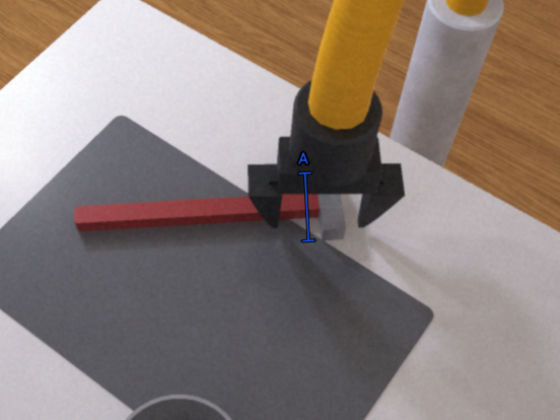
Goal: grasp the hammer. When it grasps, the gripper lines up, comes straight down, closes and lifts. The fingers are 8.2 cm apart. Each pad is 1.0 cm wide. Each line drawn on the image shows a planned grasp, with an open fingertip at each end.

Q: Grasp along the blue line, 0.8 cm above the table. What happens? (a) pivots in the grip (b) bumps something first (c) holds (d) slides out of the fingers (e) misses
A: c
